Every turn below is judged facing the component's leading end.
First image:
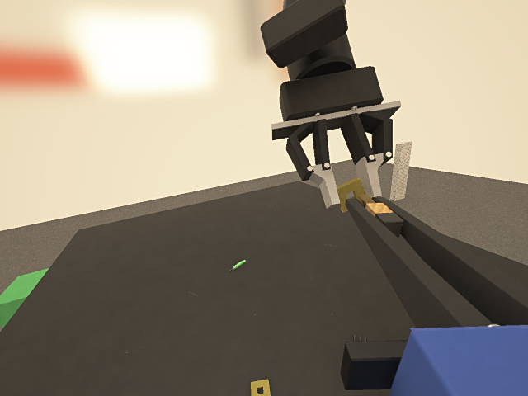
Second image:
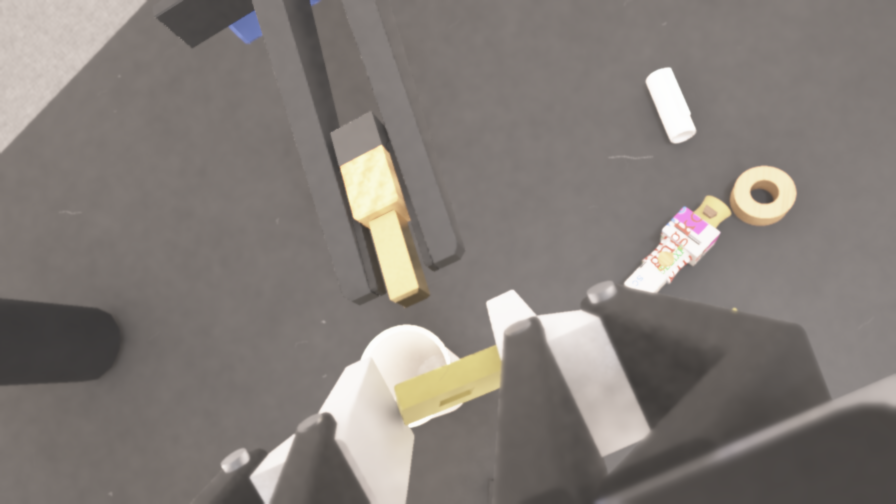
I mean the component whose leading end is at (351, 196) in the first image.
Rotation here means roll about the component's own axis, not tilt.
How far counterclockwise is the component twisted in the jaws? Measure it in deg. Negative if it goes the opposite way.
17
